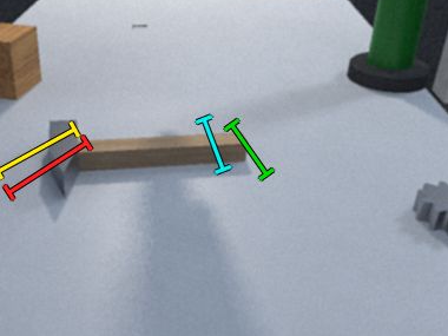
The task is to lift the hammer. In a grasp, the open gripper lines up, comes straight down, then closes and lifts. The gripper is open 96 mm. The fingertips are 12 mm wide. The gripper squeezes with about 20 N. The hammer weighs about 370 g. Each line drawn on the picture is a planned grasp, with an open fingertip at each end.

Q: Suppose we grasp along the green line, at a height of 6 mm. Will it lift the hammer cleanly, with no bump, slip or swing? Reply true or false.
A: false
